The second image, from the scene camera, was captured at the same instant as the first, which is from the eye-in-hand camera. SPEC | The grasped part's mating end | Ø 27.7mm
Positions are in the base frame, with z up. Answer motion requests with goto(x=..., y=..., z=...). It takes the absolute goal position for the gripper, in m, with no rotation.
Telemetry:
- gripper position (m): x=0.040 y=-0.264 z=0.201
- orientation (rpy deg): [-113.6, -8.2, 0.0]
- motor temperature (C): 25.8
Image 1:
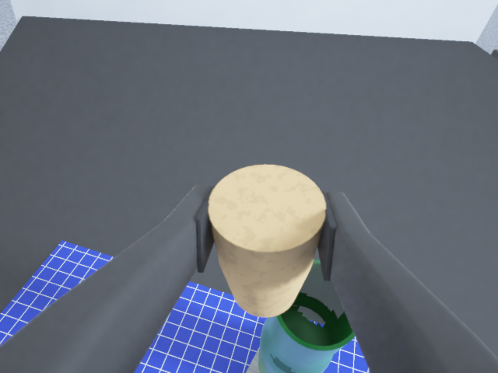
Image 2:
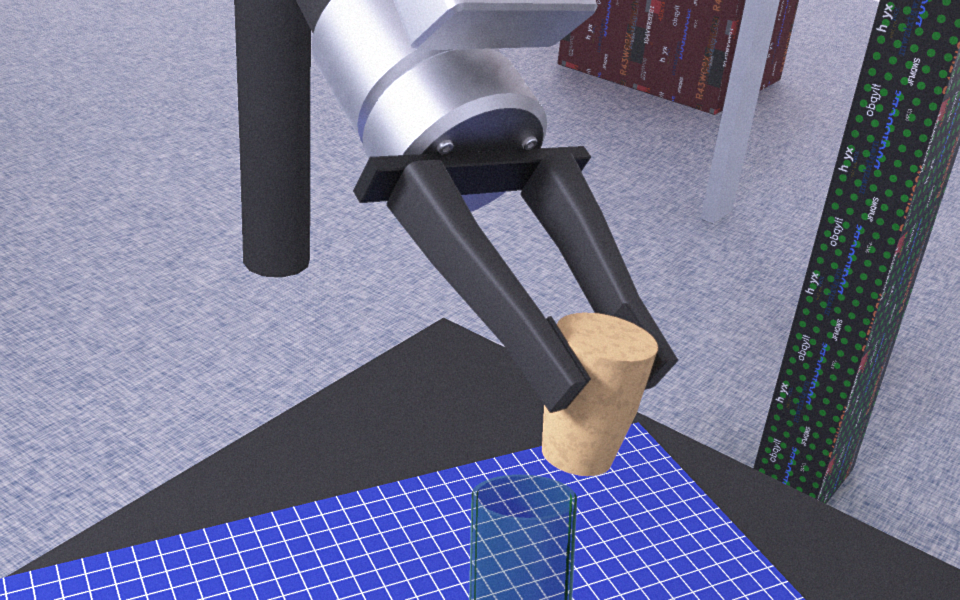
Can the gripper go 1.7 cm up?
goto(x=0.040, y=-0.264, z=0.218)

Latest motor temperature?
25.8 C
